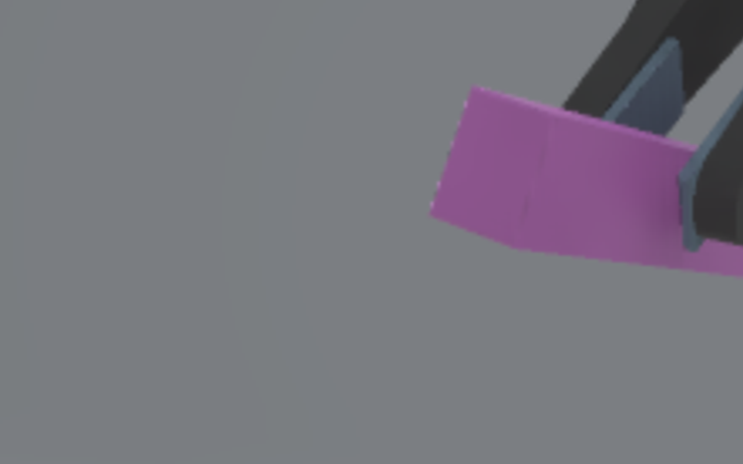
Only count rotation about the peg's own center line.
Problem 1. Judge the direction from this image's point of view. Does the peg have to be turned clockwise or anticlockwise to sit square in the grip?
Anticlockwise
